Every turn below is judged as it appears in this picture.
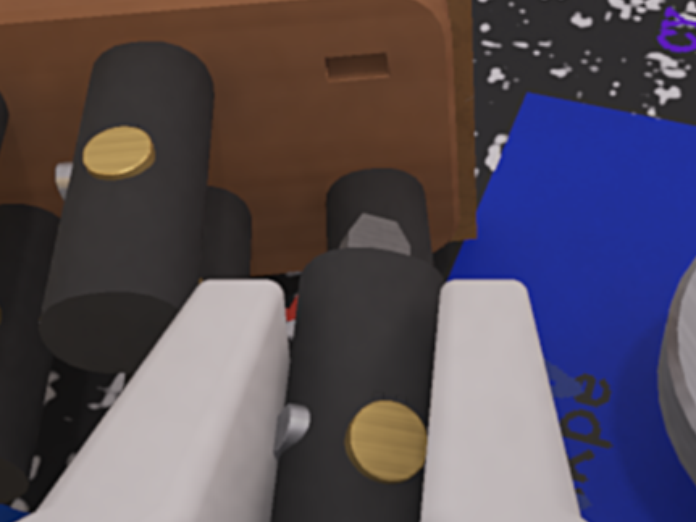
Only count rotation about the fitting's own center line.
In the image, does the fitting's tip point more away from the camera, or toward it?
Away
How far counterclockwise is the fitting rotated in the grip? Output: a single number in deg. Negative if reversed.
-26
